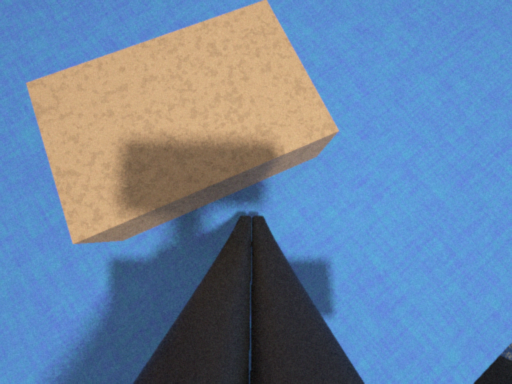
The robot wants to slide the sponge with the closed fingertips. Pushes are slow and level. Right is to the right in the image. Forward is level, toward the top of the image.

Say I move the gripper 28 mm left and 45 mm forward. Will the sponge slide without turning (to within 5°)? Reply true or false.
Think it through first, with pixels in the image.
The push goes from (251, 228) to (196, 137).
In the image, it goes mostly up.
The center of mass is at (191, 125). Projected to the push's height, it's at (195, 130).
The push's line passes through the center of mass.
Pushing up, through the center of mass, slides it with almost no turn.
Answer: true

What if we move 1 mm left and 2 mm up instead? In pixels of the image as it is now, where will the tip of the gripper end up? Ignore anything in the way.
(250, 228)

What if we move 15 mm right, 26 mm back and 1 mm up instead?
(284, 288)

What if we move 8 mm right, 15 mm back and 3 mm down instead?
(267, 259)
